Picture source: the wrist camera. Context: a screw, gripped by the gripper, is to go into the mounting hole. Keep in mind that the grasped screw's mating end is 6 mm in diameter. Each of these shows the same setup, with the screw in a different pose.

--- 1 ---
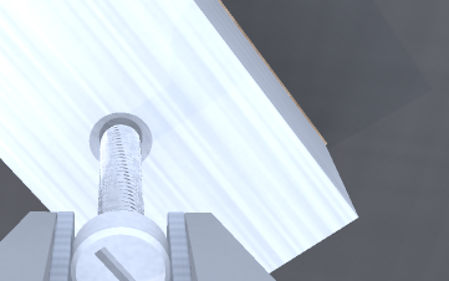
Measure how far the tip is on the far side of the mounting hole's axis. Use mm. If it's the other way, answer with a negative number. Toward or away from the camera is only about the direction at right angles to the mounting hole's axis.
0

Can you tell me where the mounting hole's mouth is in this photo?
[120, 141]

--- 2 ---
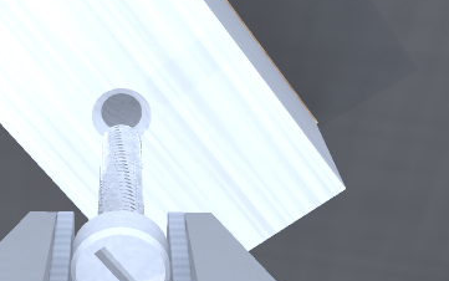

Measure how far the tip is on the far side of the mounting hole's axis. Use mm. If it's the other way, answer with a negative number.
0

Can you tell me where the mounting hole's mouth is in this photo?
[121, 115]

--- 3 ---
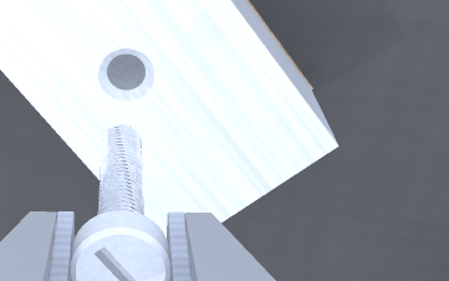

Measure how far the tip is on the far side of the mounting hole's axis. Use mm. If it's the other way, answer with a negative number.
3

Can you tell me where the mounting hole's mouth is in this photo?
[126, 75]
